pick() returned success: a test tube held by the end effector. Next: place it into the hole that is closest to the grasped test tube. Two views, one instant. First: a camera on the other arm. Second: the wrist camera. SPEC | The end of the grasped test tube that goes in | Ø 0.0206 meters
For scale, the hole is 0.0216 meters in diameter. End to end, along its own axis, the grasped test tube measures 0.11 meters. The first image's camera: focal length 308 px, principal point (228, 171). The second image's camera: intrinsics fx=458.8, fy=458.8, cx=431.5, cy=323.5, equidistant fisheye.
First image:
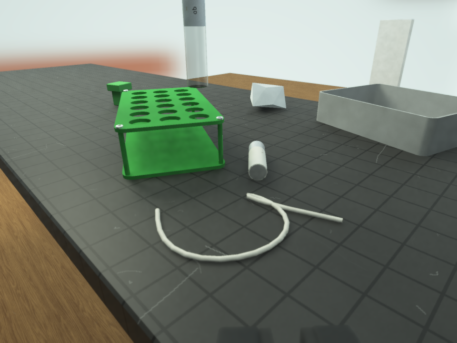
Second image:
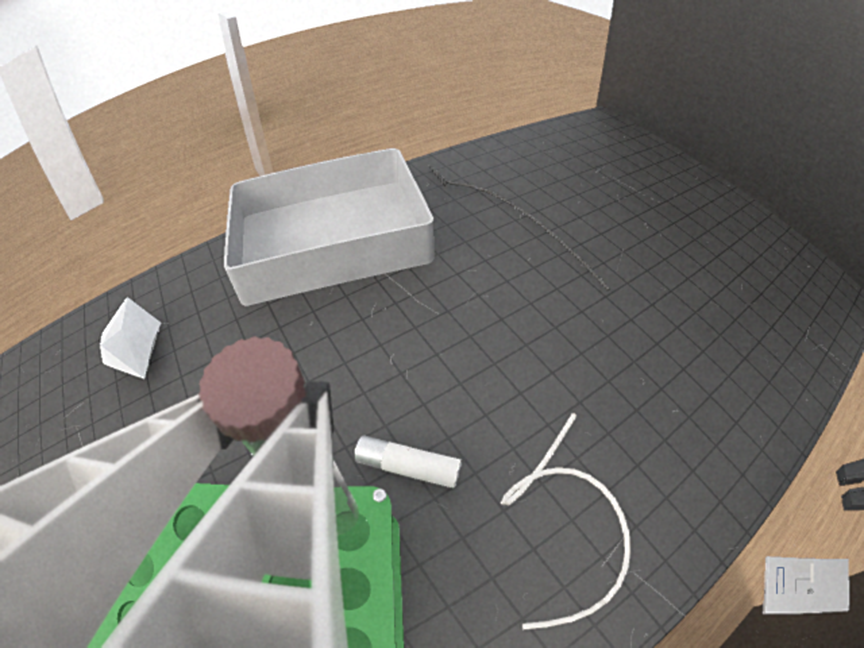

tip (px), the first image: (197, 86)
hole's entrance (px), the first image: (199, 116)
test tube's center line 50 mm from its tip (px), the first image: (194, 31)
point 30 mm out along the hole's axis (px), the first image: (197, 87)
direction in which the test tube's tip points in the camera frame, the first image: [0.01, 0.90, 0.43]
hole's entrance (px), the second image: (348, 530)
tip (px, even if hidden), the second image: (336, 513)
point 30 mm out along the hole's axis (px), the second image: (336, 514)
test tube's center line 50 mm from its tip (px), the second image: (307, 473)
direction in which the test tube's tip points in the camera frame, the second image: [0.02, 0.64, 0.77]
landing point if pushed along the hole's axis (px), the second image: (348, 530)
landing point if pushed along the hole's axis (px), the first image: (199, 116)
